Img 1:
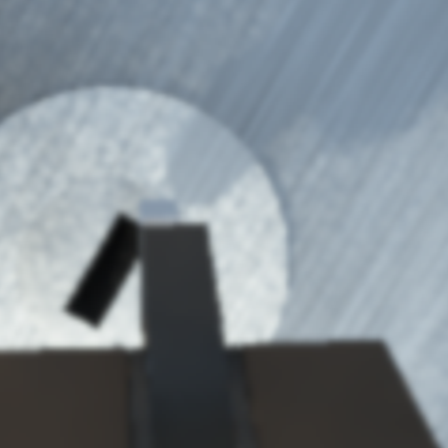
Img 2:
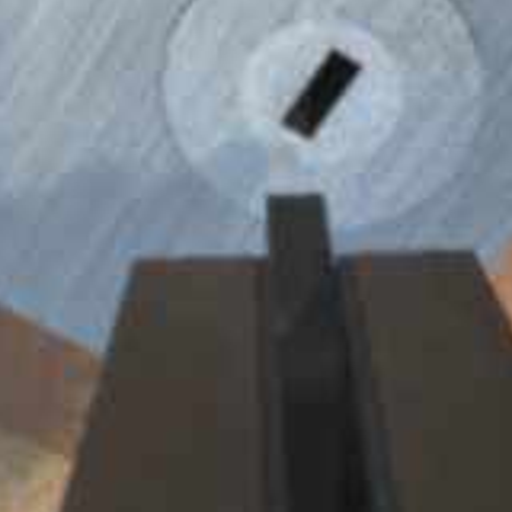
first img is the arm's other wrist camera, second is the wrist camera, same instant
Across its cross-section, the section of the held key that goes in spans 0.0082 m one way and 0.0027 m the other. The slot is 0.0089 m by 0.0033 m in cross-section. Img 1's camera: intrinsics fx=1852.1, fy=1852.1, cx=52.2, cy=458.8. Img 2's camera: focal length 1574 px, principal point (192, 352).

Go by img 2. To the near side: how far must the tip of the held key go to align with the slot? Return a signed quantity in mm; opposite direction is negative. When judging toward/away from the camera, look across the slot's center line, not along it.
5
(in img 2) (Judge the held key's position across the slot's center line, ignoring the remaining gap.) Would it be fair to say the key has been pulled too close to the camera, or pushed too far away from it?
pushed
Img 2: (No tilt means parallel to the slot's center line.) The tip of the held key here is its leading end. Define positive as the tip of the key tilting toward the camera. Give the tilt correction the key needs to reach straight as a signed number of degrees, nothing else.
11
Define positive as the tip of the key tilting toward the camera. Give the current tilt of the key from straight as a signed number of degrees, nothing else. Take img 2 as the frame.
-11
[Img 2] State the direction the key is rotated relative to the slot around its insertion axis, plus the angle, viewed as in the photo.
counterclockwise, 32°
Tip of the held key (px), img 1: (157, 215)
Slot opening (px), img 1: (108, 271)
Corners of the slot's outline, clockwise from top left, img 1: (118, 209), (156, 231), (98, 331), (60, 310)
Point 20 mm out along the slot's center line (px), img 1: (142, 328)
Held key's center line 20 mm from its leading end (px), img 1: (167, 323)
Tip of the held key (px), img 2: (281, 176)
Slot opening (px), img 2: (321, 95)
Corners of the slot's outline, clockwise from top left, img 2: (332, 46), (365, 65), (310, 141), (278, 123)
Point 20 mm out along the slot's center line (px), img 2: (306, 220)
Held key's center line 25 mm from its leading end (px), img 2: (292, 300)
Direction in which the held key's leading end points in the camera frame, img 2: [0.02, -0.46, 0.89]
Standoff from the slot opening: 5 mm
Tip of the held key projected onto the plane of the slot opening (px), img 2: (285, 144)
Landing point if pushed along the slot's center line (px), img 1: (147, 203)
